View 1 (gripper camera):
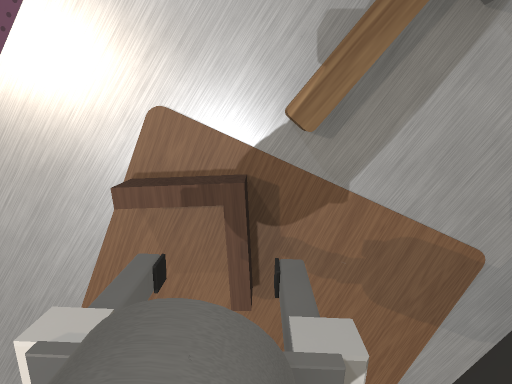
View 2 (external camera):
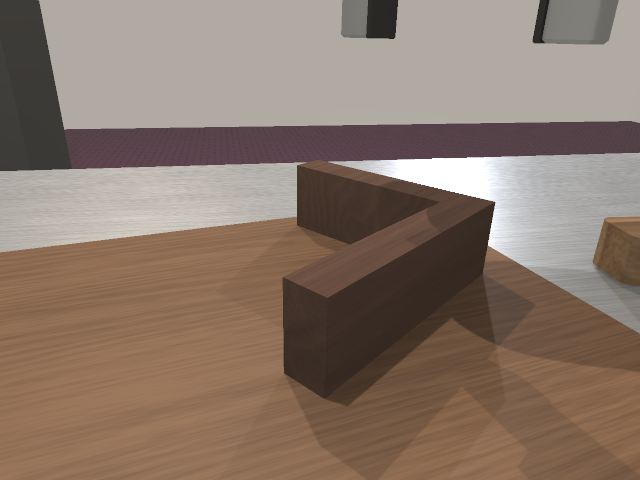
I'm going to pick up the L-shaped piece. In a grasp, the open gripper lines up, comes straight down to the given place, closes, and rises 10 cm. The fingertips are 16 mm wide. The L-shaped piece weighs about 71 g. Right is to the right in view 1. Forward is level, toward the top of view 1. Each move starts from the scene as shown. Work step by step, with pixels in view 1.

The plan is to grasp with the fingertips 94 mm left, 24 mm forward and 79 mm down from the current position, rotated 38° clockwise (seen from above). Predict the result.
Open fingertips: [87, 167] and [149, 214]
Their height above the table: 20 mm
Way in: clear.
The fingers overlap it by 15 mm from their tips.
They only catch its edge, so the first finger pushes it aside.
Answer: A finger catches its edge, and pushes it aside.

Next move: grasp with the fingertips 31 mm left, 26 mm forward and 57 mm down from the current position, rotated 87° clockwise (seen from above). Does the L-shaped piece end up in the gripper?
Open fingertips: [185, 155] and [192, 235]
Their height above the table: 41 mm
Way in: clear.
Between the pads: nothing. They close 7 mm short of it.
Answer: No

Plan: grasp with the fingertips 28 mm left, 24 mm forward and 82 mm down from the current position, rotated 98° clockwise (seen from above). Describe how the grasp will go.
Open fingertips: [196, 225] and [205, 154]
Their height above the table: 17 mm
Way in: clear.
The fingers overlap it by 18 mm from their tips.
Width at the pads: 20 mm
Once gripped, the pads press on it head-on.
Weight: about 71 g
Center of mass: [211, 220], 28 mm horizontally from the middle of where it's gripped
The pads can hold that.
Answer: It's held firmly, and lifts cleanly.

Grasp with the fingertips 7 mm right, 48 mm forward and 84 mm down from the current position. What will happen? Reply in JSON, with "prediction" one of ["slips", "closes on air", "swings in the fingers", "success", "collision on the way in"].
Open fingertips: [204, 160] and [279, 163]
Their height above the table: 15 mm
Way in: clear.
Between the pads: nothing. They close 5 mm to the side of it.
Answer: {"prediction": "closes on air"}

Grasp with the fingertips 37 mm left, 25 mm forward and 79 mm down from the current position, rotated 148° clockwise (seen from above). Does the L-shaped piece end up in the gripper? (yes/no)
Open fingertips: [158, 208] and [220, 172]
Their height above the table: 19 mm
Way in: a finger hits the L-shaped piece at [222, 183].
Answer: no

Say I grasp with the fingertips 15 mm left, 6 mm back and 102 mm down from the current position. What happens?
Open fingertips: [187, 216] and [253, 218]
Their height above the table: -4 mm
Way in: a finger hits the table at [184, 209].
Answer: A finger hits the table on the way in.

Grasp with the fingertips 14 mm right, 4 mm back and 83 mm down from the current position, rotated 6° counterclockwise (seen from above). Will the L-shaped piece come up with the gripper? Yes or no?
Open fingertips: [215, 225] and [286, 220]
Their height above the table: 16 mm
Way in: clear.
The fingers overlap it by 19 mm from their tips.
Width at the pads: 17 mm
Once gripped, the pads press on it head-on.
Weight: about 71 g
Center of mass: [211, 220], 23 mm horizontally from the middle of where it's gripped
The pads can hold that.
Answer: Yes

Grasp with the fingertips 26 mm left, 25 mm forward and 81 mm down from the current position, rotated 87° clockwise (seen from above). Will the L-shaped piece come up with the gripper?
Open fingertips: [198, 153] and [204, 225]
Their height above the table: 18 mm
Way in: clear.
The fingers overlap it by 17 mm from their tips.
Width at the pads: 17 mm
Once gripped, the pads press on it head-on.
Weight: about 71 g
Center of mass: [211, 220], 28 mm horizontally from the middle of where it's gripped
The pads can hold that.
Answer: Yes.
